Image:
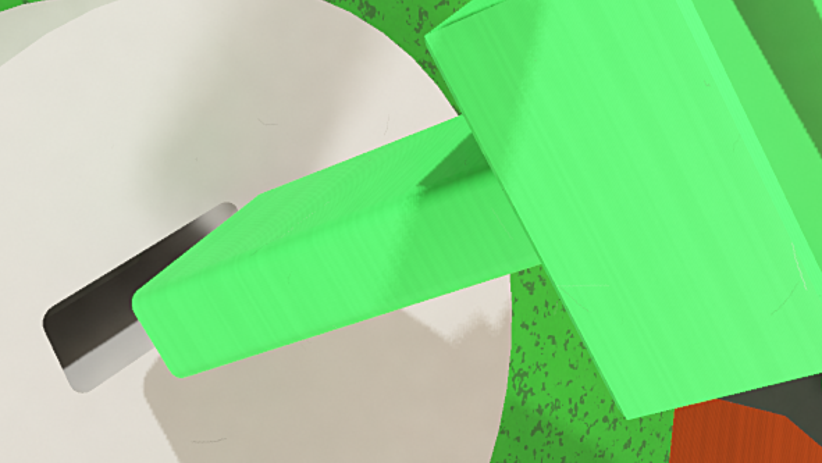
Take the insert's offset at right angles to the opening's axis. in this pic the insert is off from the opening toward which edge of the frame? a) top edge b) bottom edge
a
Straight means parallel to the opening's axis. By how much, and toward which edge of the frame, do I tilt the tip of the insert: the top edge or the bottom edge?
21° toward the top edge
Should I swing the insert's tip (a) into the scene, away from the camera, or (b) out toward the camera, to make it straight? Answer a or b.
a
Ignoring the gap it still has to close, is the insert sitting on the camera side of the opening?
No
